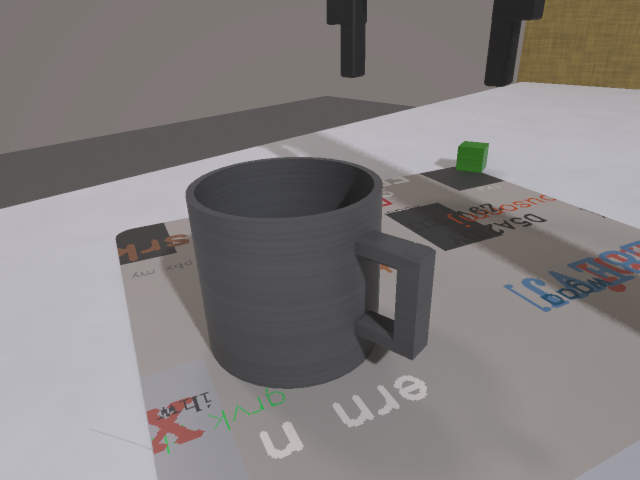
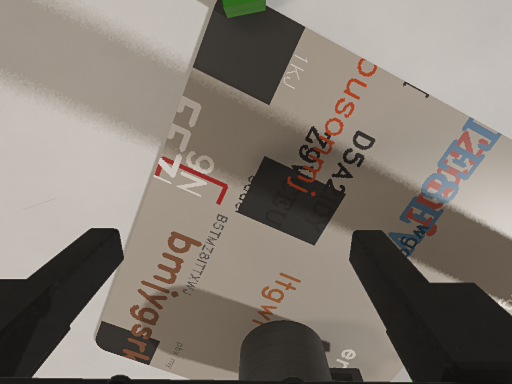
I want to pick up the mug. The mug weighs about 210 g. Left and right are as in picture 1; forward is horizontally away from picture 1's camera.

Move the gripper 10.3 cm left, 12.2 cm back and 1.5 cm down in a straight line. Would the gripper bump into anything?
No
